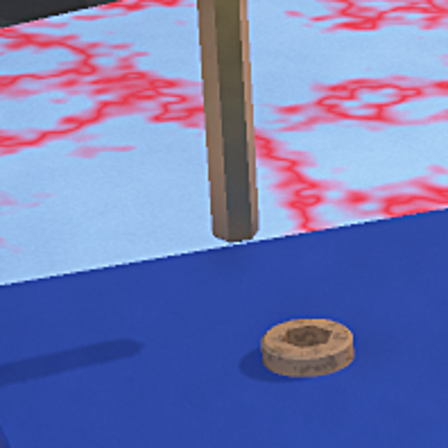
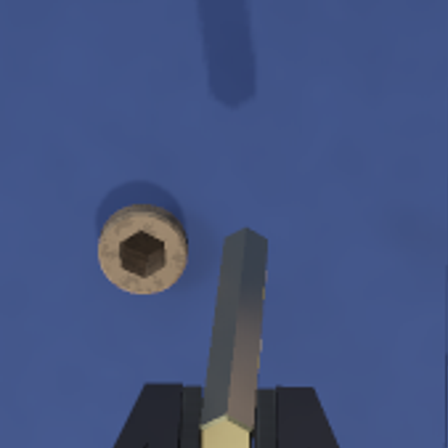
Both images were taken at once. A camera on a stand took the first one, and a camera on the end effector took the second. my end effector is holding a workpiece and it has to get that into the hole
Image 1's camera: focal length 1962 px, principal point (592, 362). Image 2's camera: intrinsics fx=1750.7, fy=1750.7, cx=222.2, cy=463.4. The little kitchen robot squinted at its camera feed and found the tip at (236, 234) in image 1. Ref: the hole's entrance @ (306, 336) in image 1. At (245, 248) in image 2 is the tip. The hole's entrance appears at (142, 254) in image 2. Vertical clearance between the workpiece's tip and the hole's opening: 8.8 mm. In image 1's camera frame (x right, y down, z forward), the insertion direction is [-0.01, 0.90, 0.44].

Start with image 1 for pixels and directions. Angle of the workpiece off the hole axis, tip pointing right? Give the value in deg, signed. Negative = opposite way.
-1

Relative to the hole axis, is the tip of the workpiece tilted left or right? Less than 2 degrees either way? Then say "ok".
ok

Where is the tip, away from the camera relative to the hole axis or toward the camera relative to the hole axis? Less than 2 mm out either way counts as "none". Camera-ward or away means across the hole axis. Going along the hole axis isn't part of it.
away

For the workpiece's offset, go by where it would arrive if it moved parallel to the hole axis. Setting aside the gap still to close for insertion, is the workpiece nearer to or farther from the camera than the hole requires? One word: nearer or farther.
farther

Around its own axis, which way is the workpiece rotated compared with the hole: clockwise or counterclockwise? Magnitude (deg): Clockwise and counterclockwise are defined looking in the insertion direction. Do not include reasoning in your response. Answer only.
4 degrees clockwise

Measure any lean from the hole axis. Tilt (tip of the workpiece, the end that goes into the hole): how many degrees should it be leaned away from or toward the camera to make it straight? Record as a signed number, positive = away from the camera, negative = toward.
-2°
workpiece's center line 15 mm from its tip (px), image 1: (229, 116)
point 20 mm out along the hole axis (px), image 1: (296, 175)
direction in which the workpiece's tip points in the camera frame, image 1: [-0.03, 0.88, 0.47]
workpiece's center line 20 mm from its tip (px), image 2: (237, 328)
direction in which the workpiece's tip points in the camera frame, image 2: [0.05, -0.52, 0.86]
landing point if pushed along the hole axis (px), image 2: (246, 218)
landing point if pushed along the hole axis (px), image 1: (241, 302)
